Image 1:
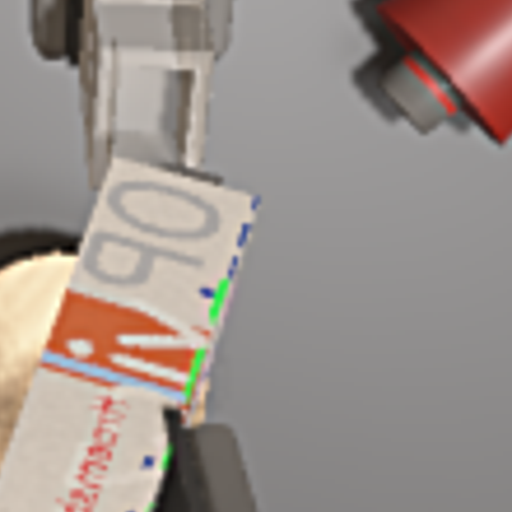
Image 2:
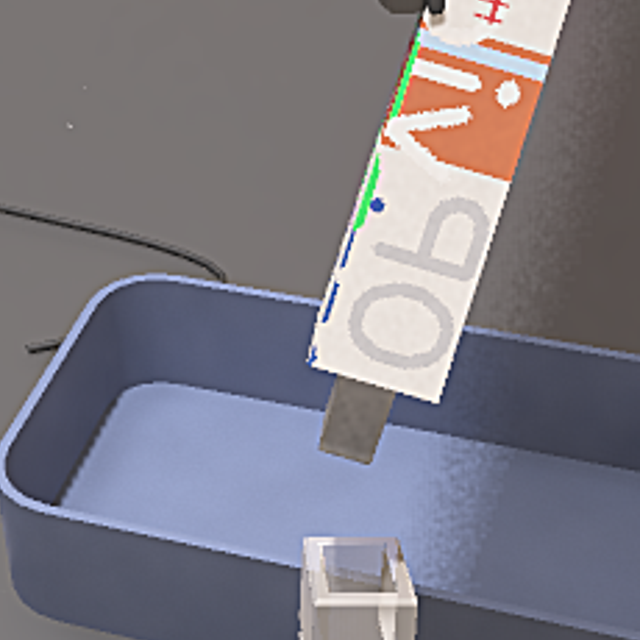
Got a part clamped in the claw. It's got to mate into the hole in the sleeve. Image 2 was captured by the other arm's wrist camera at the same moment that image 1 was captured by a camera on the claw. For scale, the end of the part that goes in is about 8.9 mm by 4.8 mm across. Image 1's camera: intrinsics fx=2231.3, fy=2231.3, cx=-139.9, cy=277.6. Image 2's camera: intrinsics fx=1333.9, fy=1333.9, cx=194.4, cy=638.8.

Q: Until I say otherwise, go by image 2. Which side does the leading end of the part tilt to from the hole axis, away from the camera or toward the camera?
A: toward

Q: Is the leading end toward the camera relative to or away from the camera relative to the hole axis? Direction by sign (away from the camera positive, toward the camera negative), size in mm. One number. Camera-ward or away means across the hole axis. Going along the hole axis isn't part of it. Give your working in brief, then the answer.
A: Image 2: leading end at (345, 442), hole at (358, 566)
Image 1: leading end at (180, 213), hole at (151, 125)
Let g be the gap along the axis, d the offset away from image 2's camera, and s the offset to the right in image 2
s ≈ -1.9 mm
In image 2 it looks 11.1 mm out along the axis: 0.89 g + 0.45 d = 11.1
In image 1 it looks 7.3 mm out along the axis: 0.48 g + 0.83 d - 0.29 s = 7.3
Solving: g = 11.8 mm, d = 1.3 mm
Answer: 1.3

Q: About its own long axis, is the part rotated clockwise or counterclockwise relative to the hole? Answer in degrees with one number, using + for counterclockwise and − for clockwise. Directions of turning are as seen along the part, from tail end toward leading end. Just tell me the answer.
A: -8

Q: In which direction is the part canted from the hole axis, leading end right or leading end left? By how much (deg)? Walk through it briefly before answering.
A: Leading end at (345, 442)
30 mm back along its center line: (460, 98)
If it were straight, that would be at (367, 86)
The difference has a component of 94.0 px right
At about 12.71 px/mm, that's 94.0 / 12.71 = 7.4 mm
Its tail end leans asin(7.4 / 30) = 14° that way, so its leading end points left
Answer: 14° left
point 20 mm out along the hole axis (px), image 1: (169, 249)
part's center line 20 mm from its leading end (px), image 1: (131, 350)
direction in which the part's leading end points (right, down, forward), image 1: [0.29, -0.51, 0.81]
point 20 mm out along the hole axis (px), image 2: (372, 359)
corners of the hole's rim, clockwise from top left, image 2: (321, 543), (383, 543), (397, 592), (330, 592)
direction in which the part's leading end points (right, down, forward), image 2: [-0.25, 0.84, 0.47]
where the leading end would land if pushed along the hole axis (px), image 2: (338, 559)
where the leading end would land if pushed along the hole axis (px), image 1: (169, 142)
